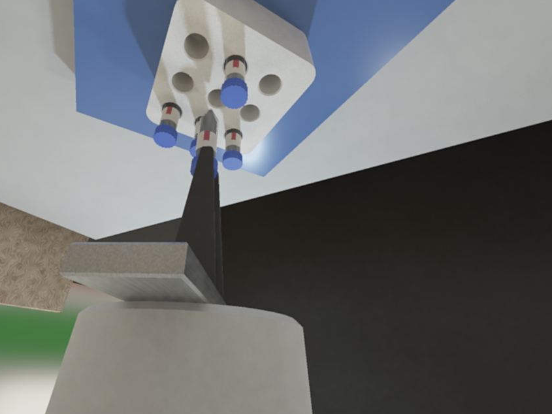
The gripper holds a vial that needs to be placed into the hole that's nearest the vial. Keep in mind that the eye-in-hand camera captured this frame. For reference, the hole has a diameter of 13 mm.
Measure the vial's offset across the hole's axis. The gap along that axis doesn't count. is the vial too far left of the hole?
yes

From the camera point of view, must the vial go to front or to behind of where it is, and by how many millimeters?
To front, 1.2 mm

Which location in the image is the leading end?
[210, 110]

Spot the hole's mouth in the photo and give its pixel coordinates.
[217, 99]

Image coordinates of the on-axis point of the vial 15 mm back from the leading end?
[208, 128]

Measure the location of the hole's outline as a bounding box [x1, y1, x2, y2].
[207, 89, 228, 107]

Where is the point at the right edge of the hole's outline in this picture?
[228, 100]

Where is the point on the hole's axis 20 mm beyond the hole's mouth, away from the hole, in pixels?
[215, 121]

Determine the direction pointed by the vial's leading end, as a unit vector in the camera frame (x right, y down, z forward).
[0.03, -0.84, 0.54]

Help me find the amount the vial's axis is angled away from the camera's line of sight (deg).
40

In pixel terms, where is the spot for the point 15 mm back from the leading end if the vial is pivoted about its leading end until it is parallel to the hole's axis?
[208, 127]

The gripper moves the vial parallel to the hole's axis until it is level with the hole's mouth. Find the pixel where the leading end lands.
[211, 99]
